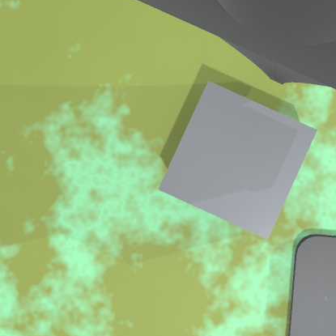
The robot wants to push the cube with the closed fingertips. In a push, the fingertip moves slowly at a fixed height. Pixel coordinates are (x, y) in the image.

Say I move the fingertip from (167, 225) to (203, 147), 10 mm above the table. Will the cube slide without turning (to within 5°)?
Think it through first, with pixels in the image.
In the image, it goes mostly up.
The center of mass is at (240, 161).
The push's line passes left of the center of mass.
Pushing up, left of the center of mass, turns it clockwise.
Answer: No.
